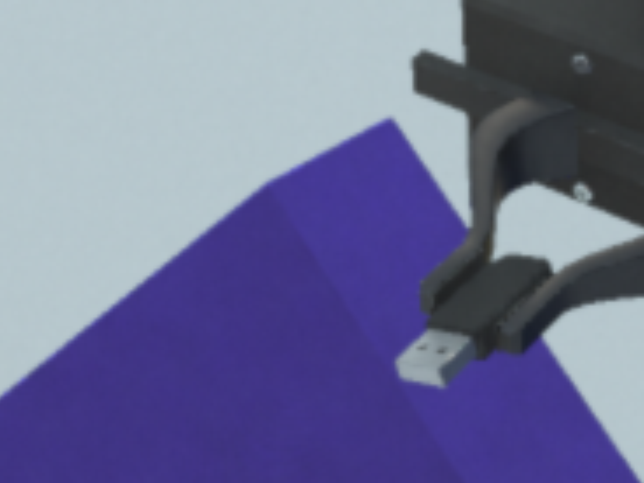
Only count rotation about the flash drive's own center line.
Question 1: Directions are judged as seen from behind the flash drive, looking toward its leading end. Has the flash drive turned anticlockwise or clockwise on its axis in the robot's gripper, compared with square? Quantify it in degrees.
clockwise, 18°
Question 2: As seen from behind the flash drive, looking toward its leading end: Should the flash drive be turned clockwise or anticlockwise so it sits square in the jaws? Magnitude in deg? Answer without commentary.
anticlockwise, 18°
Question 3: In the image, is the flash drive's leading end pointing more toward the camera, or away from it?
toward
